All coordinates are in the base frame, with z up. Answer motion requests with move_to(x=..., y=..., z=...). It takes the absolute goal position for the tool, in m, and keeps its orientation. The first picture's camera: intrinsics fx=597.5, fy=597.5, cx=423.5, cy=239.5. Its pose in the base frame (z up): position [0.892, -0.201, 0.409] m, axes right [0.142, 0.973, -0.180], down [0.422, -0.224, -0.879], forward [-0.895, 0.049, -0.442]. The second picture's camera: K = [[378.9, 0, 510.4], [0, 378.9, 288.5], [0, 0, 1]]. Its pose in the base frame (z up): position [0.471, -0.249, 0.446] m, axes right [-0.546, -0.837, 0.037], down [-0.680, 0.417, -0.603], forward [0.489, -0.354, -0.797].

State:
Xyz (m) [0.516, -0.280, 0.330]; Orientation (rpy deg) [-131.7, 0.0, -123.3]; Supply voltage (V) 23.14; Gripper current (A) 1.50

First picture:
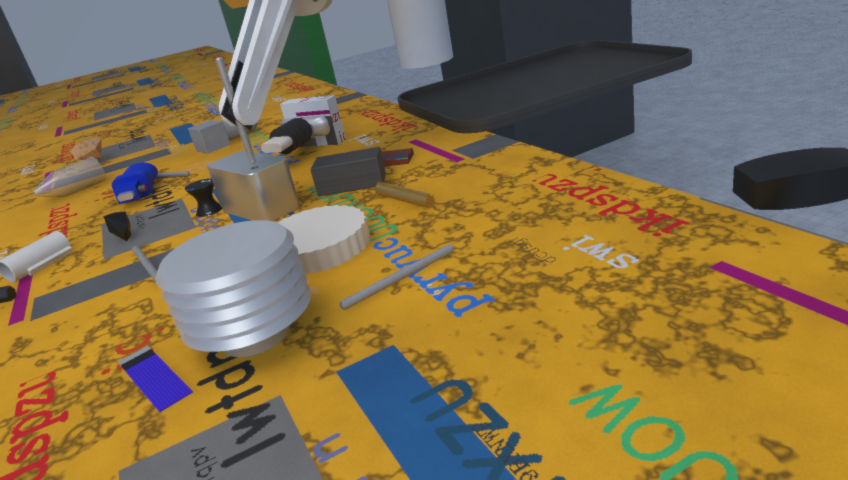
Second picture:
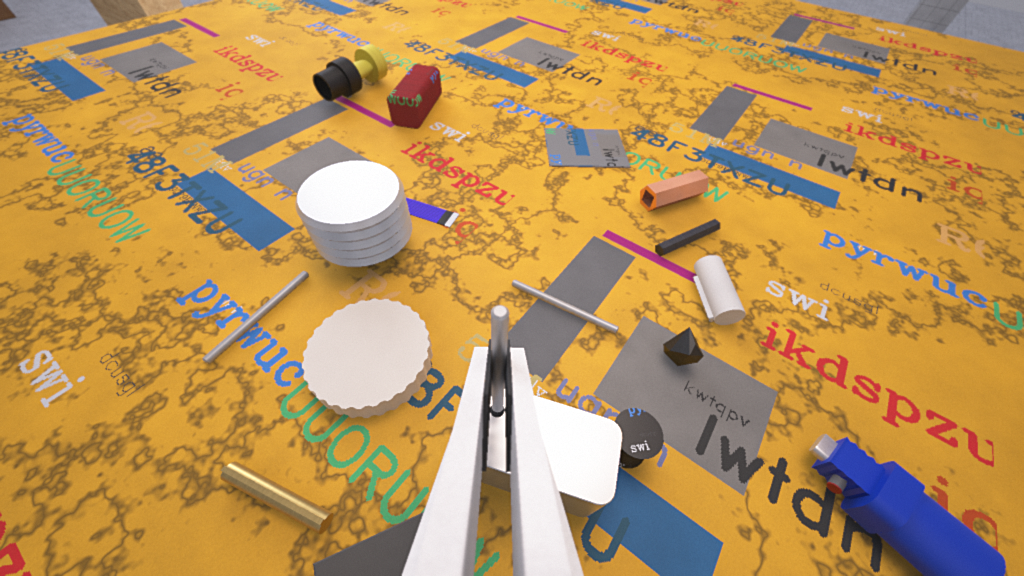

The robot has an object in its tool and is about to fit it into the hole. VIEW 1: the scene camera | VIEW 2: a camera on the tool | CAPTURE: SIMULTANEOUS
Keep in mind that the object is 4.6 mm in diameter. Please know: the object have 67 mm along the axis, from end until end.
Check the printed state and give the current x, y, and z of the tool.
[0.516, -0.280, 0.330]
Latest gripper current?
1.50 A
